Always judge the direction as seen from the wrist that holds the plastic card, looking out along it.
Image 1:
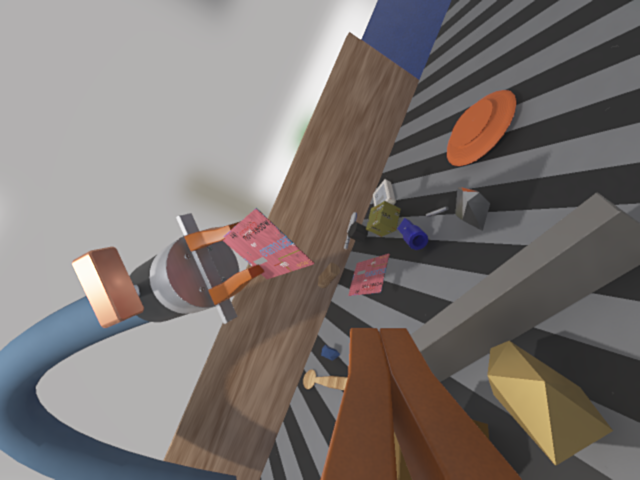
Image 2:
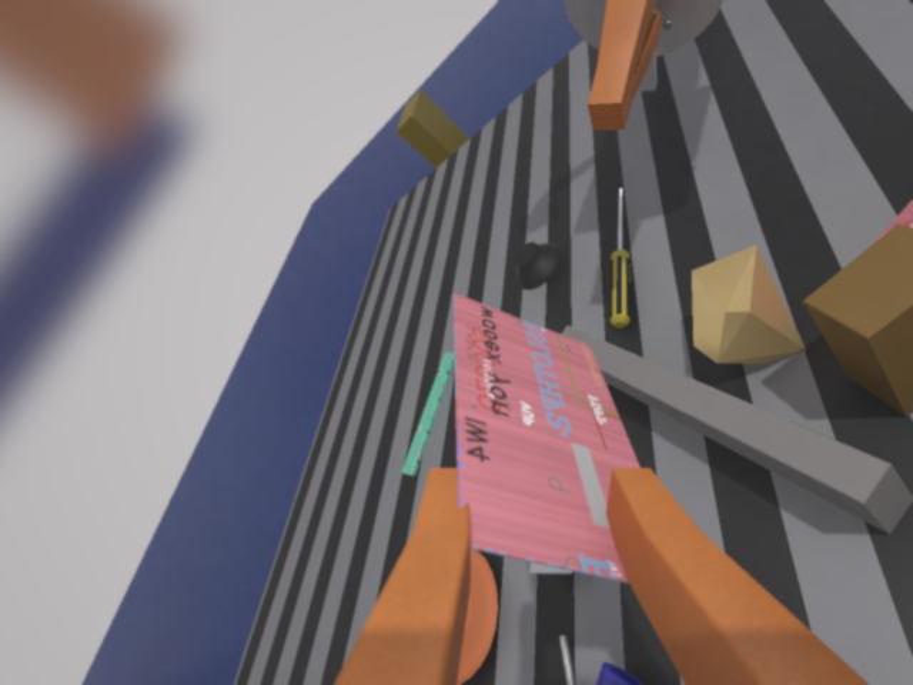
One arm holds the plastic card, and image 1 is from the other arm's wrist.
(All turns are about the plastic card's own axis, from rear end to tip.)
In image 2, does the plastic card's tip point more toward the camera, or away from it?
Away
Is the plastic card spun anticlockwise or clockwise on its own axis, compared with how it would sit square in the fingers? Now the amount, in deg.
Clockwise, 25 degrees
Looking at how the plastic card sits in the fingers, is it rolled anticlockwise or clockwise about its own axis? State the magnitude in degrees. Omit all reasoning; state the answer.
Clockwise, 25 degrees
